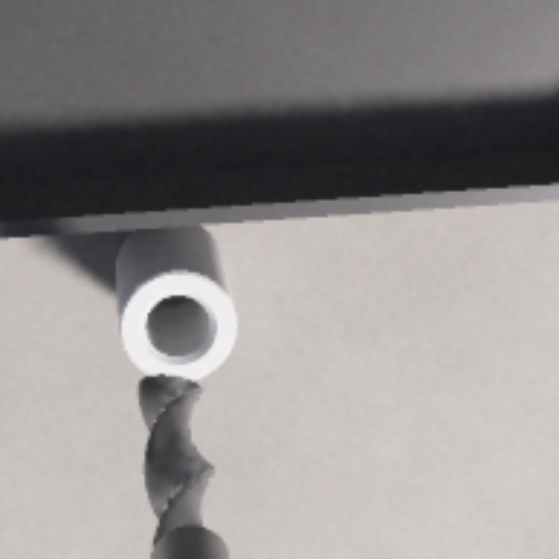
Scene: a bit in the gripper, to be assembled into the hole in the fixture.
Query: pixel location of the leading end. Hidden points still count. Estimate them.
(170, 388)
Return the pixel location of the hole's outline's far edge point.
(181, 358)
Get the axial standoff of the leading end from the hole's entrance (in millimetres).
16
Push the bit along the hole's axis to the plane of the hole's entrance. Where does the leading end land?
(164, 341)
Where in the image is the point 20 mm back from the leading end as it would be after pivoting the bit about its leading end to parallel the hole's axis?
(178, 454)
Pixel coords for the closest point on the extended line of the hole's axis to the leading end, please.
(184, 374)
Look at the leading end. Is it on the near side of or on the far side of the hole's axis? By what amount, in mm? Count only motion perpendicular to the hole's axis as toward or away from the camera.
2 mm to the far side
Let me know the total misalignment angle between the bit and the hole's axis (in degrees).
0
